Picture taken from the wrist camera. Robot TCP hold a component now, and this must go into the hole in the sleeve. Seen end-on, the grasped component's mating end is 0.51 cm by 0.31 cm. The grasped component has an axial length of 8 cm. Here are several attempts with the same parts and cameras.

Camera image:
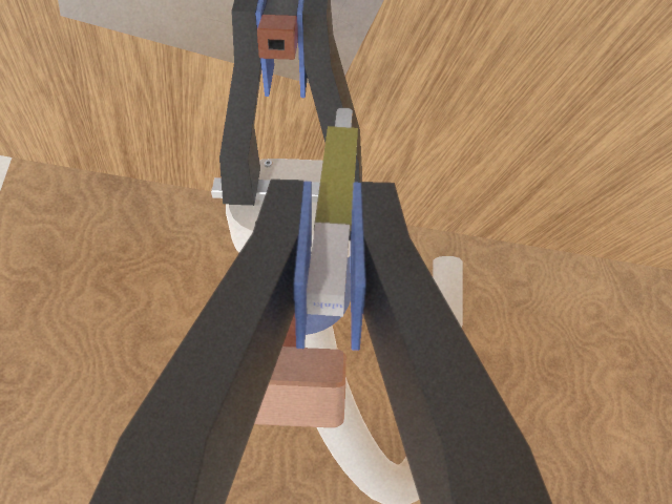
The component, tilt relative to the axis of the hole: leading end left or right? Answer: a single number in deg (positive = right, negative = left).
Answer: 1
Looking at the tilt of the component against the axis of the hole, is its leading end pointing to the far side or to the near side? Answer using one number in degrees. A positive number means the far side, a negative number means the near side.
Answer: -5
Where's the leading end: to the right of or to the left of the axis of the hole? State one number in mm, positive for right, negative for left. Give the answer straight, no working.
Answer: 27.1
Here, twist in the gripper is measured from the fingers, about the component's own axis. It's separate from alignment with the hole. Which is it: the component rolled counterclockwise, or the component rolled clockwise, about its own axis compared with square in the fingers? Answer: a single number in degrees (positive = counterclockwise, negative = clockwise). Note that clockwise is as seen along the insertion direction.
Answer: 0
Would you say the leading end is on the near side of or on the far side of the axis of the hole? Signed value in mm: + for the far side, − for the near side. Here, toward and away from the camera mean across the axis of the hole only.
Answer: 4.3

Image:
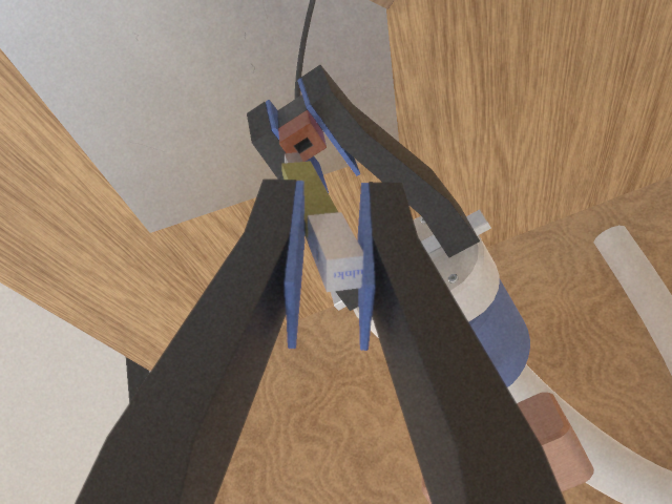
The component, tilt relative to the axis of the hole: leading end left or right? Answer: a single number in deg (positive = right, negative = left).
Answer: -7
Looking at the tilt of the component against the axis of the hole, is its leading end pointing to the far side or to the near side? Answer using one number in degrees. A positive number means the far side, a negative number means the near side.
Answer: 5
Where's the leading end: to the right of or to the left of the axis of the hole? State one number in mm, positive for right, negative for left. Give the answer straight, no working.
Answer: -4.8
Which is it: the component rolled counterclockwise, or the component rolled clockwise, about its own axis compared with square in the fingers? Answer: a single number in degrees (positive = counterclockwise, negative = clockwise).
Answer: 1
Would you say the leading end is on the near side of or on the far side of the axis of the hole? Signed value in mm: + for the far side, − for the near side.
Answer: 2.1

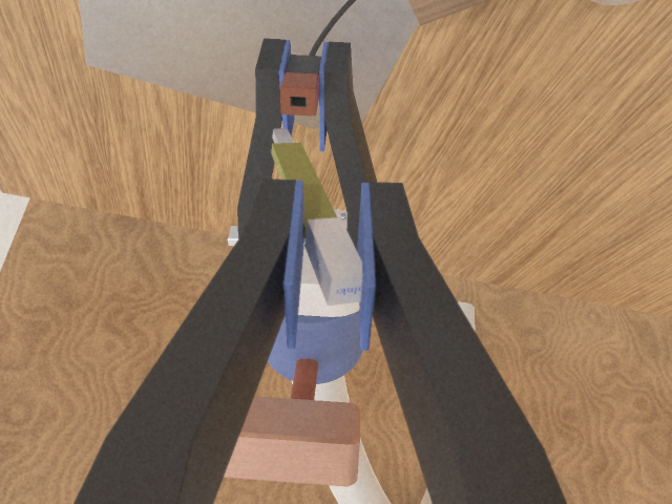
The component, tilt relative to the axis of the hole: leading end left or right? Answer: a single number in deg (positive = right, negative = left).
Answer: -19
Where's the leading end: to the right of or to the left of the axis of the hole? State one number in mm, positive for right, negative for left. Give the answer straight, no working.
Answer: -3.9
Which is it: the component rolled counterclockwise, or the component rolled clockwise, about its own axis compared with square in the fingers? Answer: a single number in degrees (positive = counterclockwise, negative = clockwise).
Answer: -6
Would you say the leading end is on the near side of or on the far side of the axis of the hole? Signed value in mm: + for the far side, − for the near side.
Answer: 1.7
